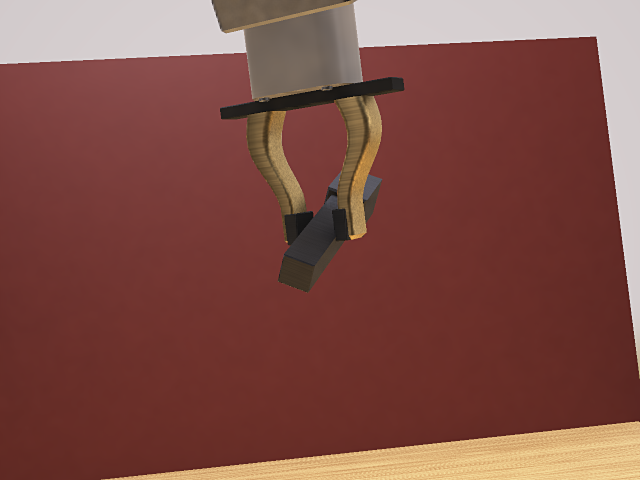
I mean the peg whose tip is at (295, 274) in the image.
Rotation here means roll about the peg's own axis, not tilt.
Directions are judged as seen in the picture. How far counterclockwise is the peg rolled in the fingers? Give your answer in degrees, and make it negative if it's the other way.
-30
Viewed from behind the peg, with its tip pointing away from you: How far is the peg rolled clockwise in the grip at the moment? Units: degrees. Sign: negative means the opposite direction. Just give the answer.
-30
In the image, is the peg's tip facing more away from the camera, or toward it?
toward
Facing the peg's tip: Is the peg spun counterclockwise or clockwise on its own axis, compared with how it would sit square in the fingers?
clockwise
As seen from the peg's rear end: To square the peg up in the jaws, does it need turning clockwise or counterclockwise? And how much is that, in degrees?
clockwise, 30 degrees
